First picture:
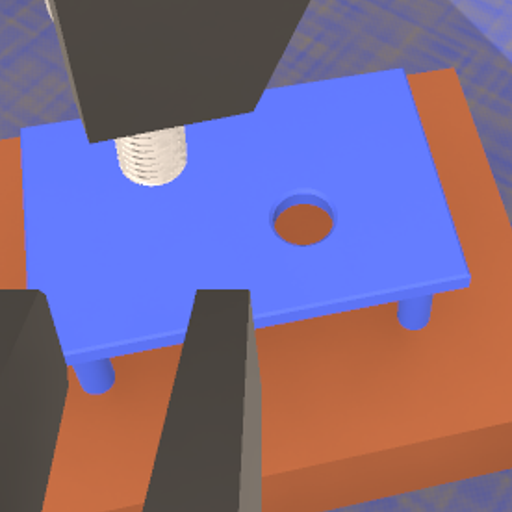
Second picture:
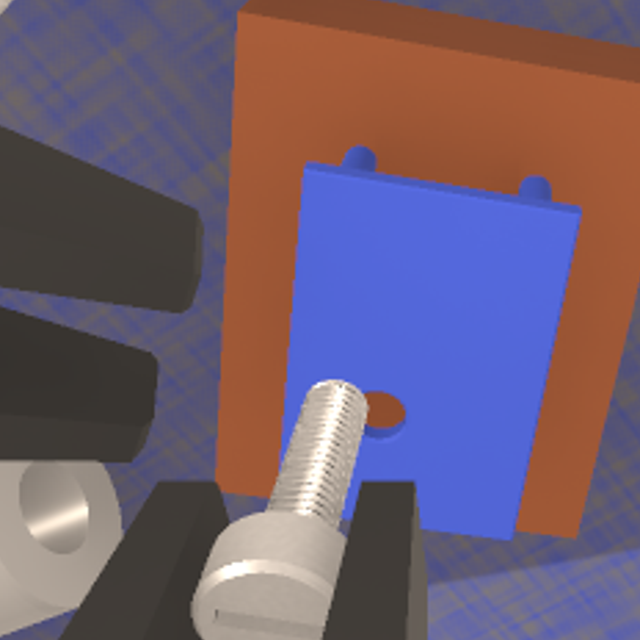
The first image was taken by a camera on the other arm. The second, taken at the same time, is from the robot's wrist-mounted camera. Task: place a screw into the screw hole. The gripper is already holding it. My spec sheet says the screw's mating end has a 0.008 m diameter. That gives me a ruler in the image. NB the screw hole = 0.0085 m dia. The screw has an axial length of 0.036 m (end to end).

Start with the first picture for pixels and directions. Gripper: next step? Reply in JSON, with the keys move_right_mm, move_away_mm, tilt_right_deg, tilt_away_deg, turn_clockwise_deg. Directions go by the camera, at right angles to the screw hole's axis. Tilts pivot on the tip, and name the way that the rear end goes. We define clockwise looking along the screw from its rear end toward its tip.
{"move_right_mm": 17.8, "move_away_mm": 4.7, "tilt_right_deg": -2, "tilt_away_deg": 1, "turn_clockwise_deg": 0}
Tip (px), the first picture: [153, 159]
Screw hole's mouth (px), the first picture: [303, 216]
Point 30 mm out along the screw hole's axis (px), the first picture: [297, 80]
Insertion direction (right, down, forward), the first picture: [-0.04, 0.61, 0.79]
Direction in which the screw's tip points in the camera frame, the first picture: [-0.08, 0.60, 0.80]
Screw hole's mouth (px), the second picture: [377, 417]
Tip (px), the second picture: [336, 404]
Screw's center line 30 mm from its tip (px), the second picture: [283, 580]
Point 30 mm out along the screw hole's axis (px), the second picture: [347, 551]
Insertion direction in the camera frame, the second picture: [-0.02, -0.48, 0.88]
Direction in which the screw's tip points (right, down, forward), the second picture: [0.00, -0.51, 0.86]
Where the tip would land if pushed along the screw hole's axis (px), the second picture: [363, 309]
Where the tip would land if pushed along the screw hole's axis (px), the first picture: [177, 264]
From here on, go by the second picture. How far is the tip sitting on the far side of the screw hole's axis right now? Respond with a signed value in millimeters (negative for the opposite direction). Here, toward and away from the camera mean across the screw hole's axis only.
-17.5
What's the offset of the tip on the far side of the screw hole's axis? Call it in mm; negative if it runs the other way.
-17.5
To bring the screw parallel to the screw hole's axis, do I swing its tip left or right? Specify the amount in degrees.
Left, 1°
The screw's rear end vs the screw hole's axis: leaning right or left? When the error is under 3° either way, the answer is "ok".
ok
